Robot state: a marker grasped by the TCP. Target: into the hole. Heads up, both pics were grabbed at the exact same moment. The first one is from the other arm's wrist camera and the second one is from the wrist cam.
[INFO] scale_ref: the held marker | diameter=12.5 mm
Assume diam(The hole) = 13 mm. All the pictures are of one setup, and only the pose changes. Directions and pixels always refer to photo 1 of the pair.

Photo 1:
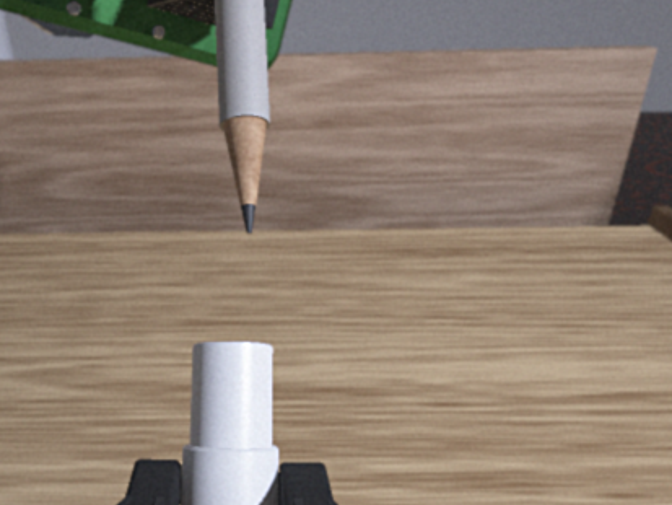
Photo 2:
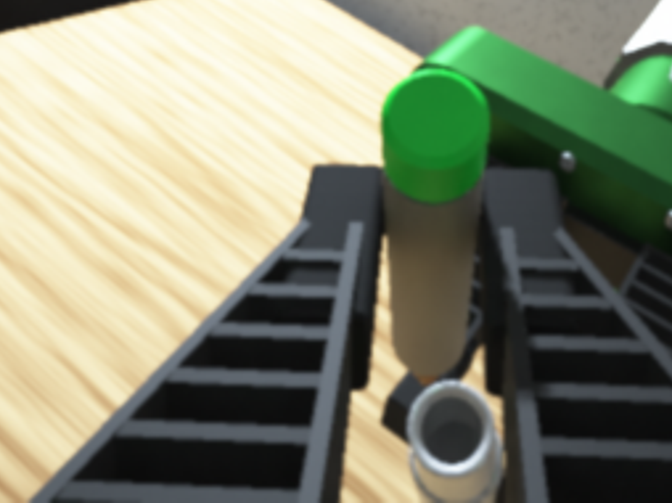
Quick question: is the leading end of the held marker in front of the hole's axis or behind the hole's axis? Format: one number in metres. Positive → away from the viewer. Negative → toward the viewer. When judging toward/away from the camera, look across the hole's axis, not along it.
0.0011

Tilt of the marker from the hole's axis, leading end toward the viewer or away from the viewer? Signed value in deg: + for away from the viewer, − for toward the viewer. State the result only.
2
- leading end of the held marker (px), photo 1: (249, 233)
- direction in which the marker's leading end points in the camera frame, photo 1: [0.04, 0.98, -0.17]

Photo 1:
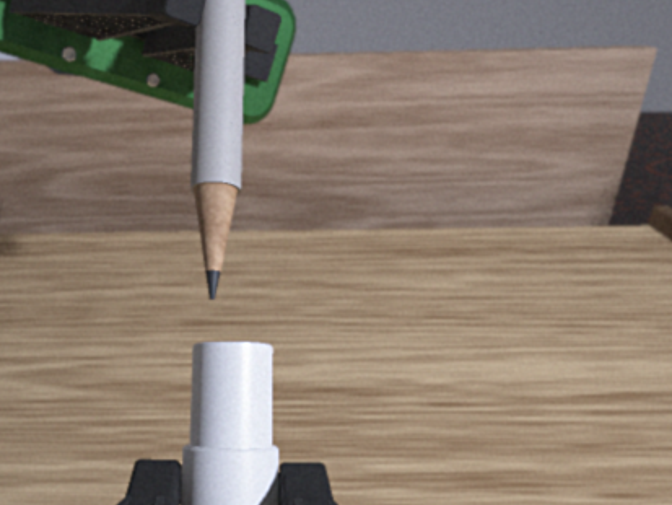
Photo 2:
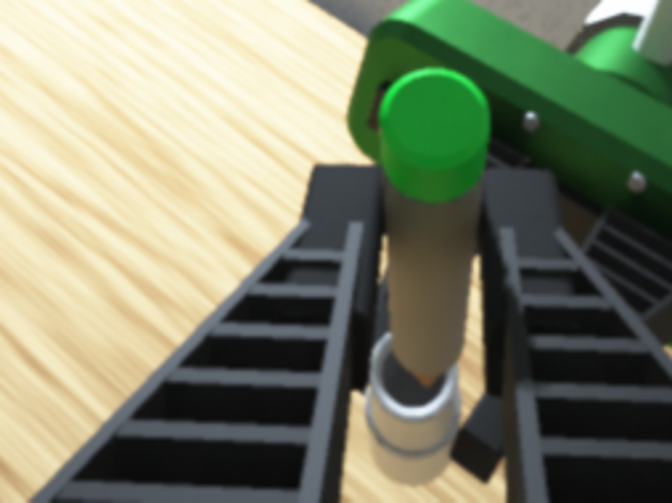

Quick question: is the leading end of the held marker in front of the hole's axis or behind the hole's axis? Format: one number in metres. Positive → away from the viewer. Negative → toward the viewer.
0.0034

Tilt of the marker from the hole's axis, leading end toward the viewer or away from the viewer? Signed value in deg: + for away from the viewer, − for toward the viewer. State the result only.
0
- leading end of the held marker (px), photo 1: (212, 299)
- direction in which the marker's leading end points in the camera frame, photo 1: [-0.02, 0.98, -0.21]

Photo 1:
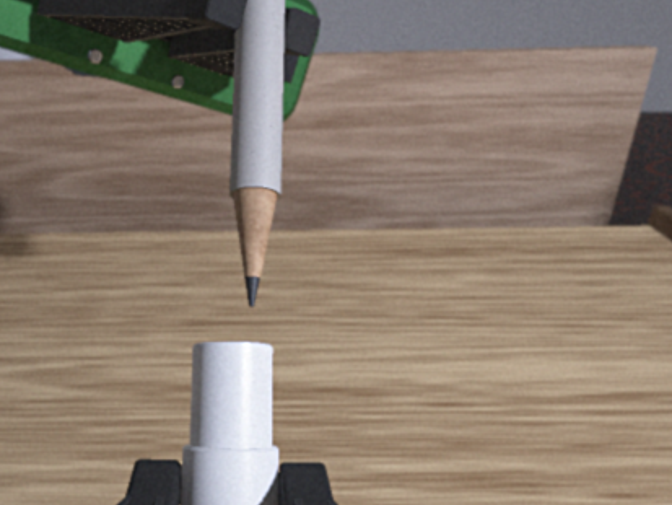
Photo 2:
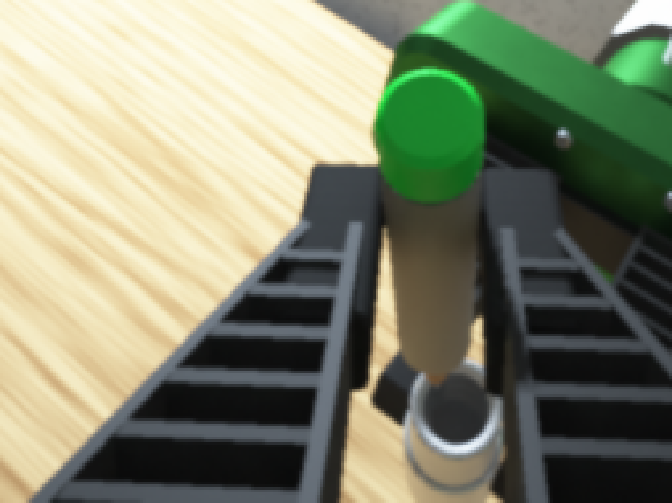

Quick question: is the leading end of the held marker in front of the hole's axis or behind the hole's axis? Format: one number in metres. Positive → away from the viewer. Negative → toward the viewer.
0.0011

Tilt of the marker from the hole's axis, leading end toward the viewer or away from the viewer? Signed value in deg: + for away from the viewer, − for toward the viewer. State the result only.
-1
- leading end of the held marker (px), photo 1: (251, 306)
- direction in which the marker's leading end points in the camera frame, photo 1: [-0.04, 0.97, -0.22]

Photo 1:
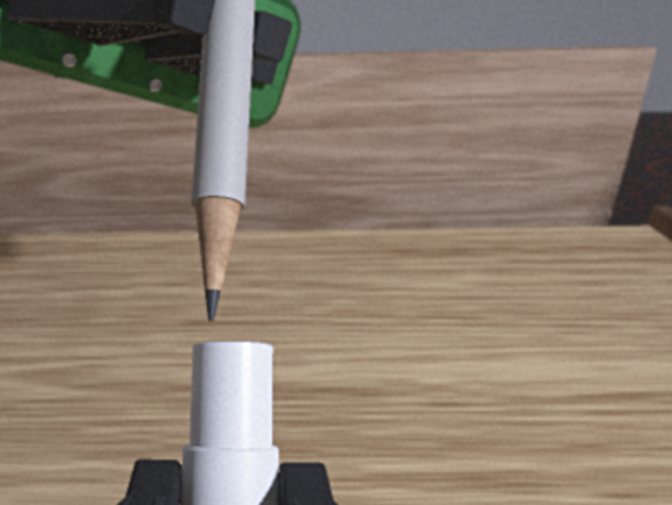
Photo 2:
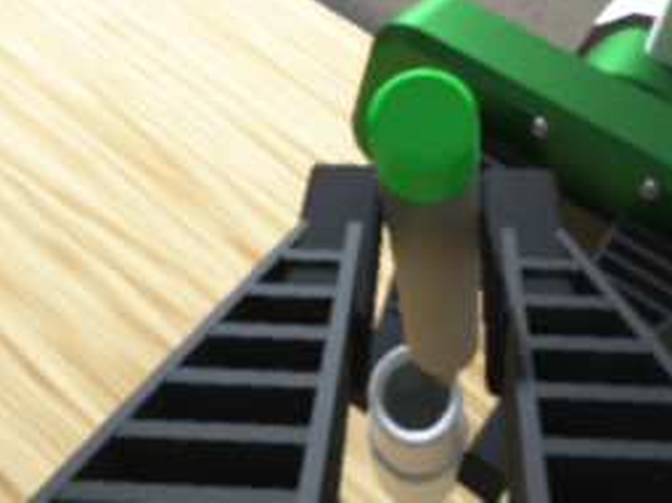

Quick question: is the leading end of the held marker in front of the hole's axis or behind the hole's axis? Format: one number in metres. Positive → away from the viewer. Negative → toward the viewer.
-0.0035

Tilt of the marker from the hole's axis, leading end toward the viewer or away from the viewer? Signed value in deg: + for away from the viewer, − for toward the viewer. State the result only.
-1
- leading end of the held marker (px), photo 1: (210, 320)
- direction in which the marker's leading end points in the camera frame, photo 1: [-0.05, 0.97, -0.23]
